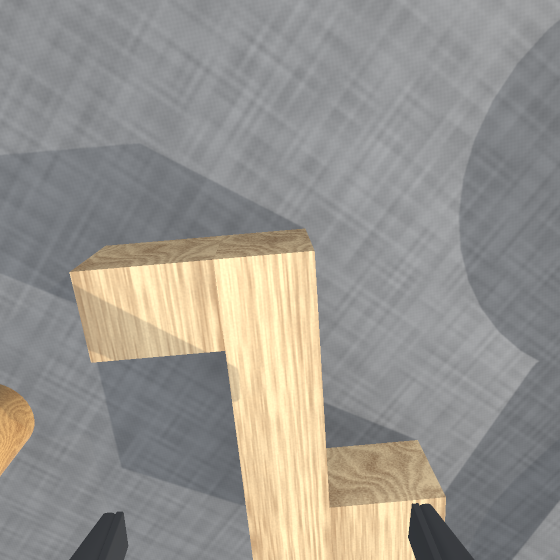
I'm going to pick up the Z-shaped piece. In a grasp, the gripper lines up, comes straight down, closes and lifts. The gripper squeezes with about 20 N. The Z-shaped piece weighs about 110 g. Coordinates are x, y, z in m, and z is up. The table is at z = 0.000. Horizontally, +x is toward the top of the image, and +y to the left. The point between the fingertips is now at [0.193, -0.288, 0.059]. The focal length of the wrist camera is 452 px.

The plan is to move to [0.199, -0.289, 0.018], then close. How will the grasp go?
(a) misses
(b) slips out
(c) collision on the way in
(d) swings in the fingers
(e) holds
e

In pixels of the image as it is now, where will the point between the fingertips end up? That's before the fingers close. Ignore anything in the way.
[272, 413]

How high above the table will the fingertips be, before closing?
0.018 m

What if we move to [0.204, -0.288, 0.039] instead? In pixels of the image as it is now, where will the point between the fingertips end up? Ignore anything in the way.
[268, 441]
